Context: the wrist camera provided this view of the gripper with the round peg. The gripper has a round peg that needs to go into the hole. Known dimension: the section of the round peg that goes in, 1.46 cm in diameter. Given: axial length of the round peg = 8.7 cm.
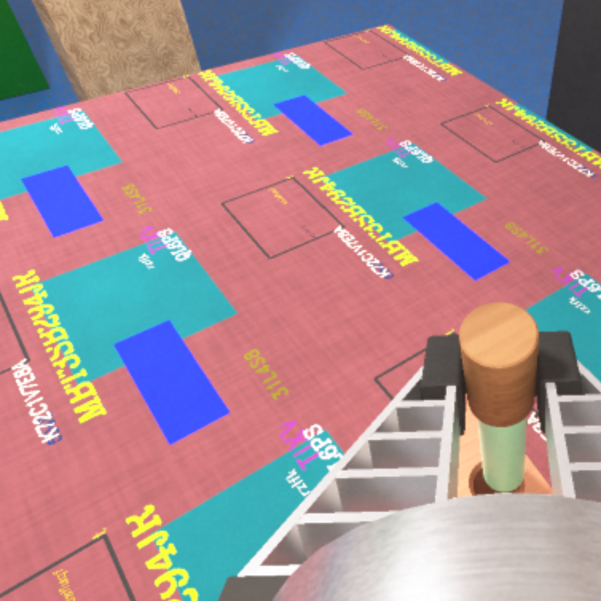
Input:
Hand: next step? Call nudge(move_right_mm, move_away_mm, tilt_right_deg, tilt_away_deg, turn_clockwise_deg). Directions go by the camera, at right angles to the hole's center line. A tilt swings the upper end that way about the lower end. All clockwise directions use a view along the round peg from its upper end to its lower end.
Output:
nudge(-1.9, -3.0, 5, 8, 0)
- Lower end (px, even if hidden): [504, 472]
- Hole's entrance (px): [496, 483]
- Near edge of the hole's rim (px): [492, 504]
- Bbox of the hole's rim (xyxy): [473, 462, 520, 505]
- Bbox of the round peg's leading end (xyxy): [487, 456, 521, 489]
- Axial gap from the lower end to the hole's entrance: 2.6 mm
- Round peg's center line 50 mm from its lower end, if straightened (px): [519, 389]
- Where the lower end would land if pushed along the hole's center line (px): [503, 476]
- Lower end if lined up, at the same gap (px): [497, 479]
